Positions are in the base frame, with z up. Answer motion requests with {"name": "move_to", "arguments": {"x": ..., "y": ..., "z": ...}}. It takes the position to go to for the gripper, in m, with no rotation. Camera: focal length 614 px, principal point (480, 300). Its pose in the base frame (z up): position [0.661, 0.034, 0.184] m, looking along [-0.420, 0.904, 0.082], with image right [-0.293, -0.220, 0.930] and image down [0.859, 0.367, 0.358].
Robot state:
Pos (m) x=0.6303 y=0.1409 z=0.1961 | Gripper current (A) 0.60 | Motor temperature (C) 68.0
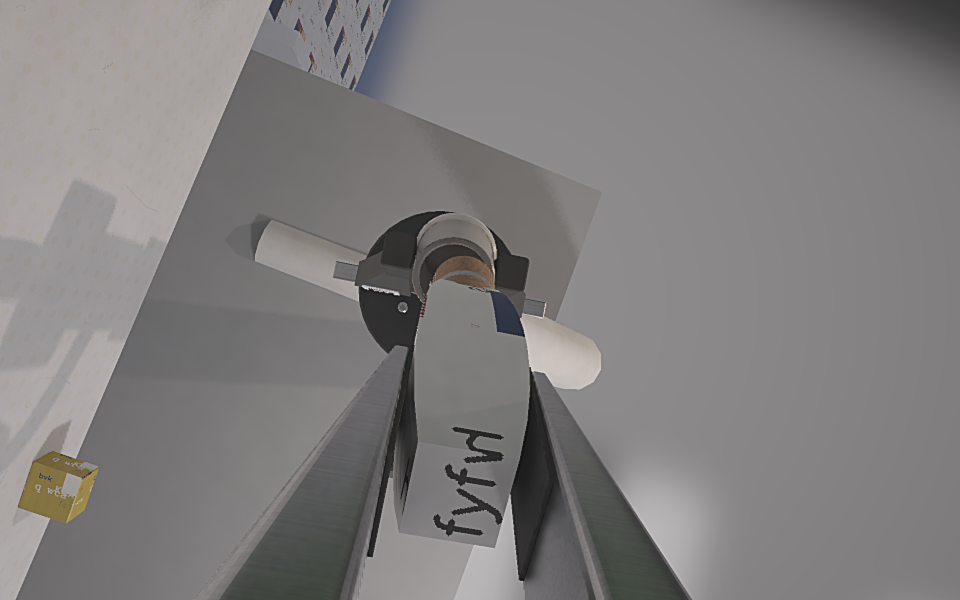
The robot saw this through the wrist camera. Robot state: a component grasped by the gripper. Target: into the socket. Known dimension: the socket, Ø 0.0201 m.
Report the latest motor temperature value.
68.0 C
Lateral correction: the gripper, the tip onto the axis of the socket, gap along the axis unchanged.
{"name": "move_to", "arguments": {"x": 0.6310, "y": 0.1413, "z": 0.1932}}
